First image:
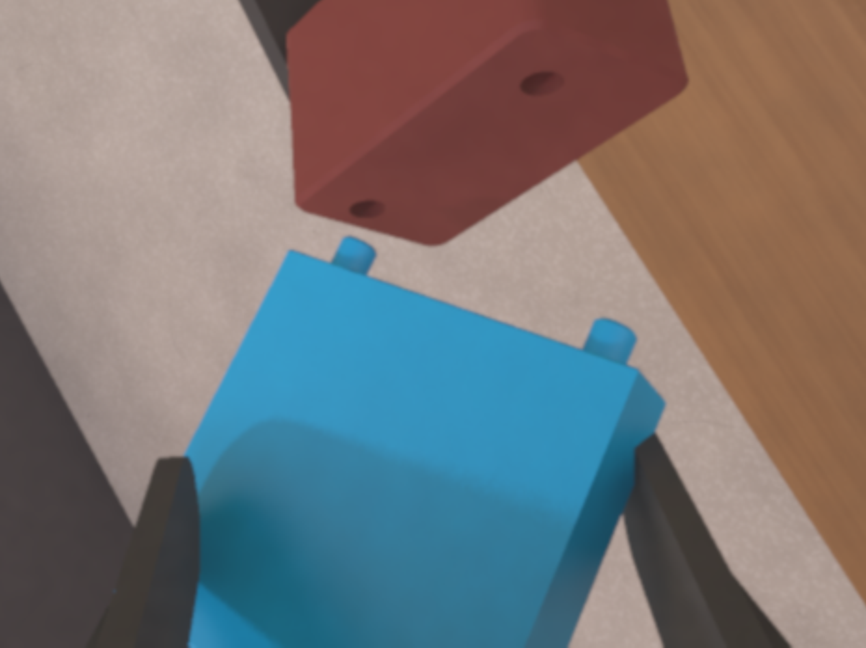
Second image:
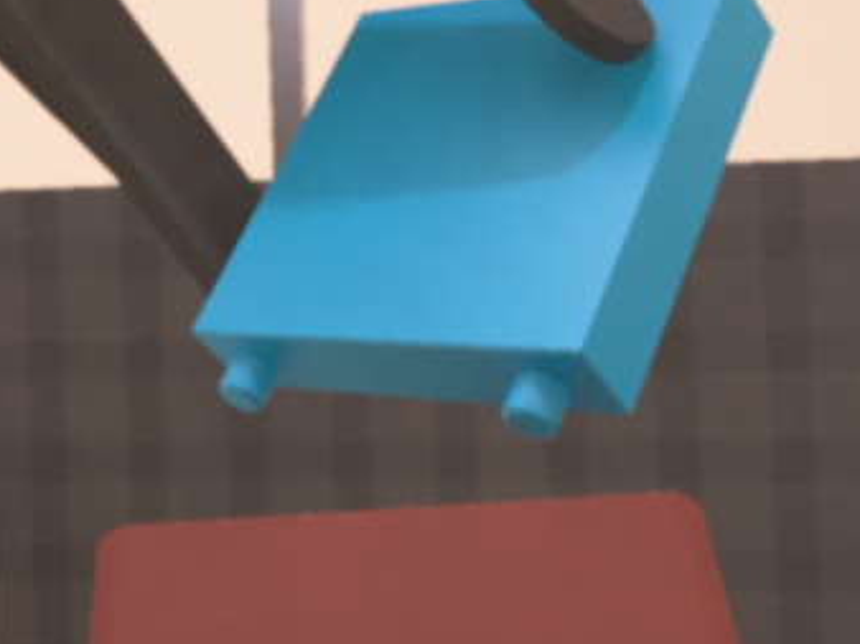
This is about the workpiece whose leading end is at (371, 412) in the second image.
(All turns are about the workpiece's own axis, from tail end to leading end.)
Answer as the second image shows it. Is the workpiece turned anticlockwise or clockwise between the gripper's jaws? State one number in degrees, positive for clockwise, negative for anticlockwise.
28

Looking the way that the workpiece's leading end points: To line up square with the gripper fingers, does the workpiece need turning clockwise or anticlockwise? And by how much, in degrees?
clockwise, 28°

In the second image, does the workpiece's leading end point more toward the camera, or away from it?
toward

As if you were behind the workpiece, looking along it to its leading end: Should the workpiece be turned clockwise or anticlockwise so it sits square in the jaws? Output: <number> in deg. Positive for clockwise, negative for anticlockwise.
28

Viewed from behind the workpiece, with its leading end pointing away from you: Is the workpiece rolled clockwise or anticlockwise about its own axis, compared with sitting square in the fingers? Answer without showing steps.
anticlockwise
